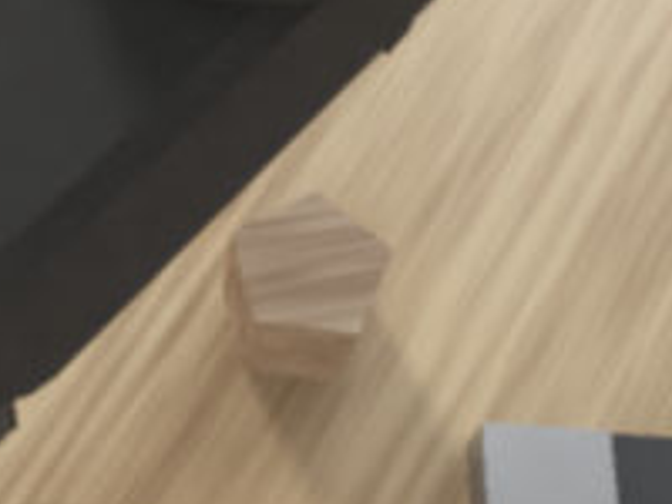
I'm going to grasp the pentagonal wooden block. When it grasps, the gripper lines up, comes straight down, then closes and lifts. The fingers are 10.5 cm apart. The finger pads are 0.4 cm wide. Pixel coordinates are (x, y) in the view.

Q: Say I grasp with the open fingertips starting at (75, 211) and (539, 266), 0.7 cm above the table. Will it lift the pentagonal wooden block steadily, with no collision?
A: No.
